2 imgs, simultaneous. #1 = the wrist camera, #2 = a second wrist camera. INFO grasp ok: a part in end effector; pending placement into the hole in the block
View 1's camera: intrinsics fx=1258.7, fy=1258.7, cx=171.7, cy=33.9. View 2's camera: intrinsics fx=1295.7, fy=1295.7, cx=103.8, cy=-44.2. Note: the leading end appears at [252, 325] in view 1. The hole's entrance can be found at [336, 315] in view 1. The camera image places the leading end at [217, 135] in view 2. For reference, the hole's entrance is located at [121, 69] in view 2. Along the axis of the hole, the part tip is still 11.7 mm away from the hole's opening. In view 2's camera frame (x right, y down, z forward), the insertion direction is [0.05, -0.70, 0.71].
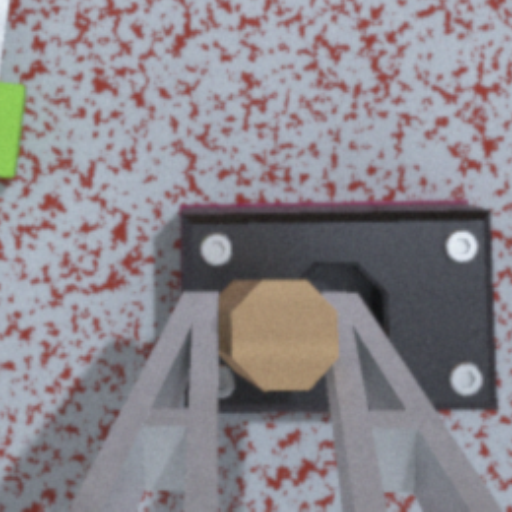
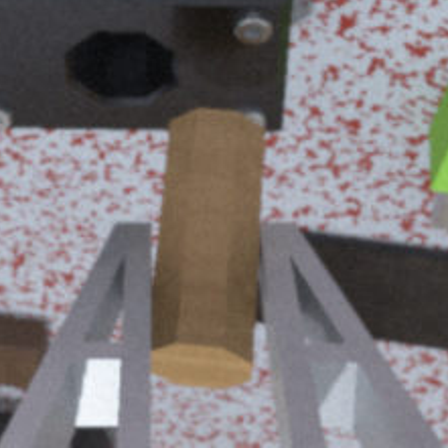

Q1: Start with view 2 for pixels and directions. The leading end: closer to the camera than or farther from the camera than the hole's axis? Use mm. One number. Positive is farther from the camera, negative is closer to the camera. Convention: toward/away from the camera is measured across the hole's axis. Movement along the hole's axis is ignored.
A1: 0

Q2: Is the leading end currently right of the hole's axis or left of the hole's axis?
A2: Right

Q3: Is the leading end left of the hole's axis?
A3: No

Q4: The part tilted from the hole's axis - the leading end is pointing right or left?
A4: Right

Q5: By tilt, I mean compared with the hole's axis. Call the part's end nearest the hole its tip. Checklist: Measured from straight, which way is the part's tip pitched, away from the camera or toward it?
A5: The tip is pitched 6° toward the camera.
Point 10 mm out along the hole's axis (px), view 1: [344, 324]
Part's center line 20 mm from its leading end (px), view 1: [270, 330]
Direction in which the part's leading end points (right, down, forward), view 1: [-0.06, 0.19, 0.98]
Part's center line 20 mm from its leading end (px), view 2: [206, 266]
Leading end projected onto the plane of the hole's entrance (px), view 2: [216, 71]
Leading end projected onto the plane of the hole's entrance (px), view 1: [249, 314]
